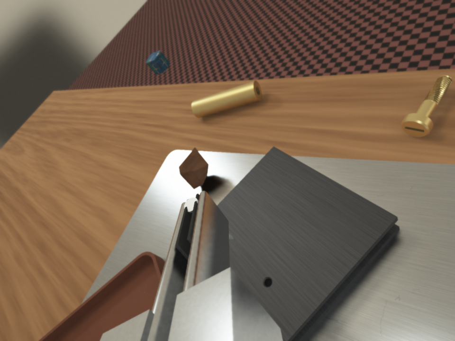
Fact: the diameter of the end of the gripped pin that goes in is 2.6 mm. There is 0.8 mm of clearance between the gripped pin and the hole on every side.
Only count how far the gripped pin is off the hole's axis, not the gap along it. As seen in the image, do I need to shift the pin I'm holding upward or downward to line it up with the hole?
downward
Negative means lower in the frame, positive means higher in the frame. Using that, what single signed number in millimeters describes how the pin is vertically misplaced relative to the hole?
+6 mm
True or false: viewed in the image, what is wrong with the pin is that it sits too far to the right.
True
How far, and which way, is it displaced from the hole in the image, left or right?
3 mm right
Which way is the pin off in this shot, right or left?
It's off to the right.
